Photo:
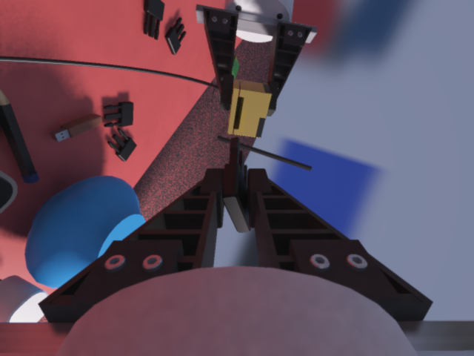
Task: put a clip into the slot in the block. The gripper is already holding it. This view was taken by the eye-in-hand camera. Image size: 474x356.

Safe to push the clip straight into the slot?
Not yet. Tilt the clip's tail end 2° right and 9° toward the camera, pivoting on its tip. Roll it 22° clockwise, as seen from its tail end. Move the clip 1.0 mm away from the camera. Then guide it straight in.
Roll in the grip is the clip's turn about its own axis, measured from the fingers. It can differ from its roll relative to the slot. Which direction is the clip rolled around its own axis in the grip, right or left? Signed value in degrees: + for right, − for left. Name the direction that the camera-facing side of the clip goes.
-14
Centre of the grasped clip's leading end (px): [239, 153]
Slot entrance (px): [238, 113]
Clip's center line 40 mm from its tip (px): [237, 212]
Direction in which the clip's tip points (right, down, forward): [0.03, -0.73, 0.68]
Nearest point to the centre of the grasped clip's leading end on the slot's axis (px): [239, 155]
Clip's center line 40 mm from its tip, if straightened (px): [240, 204]
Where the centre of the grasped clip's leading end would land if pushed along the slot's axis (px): [238, 112]
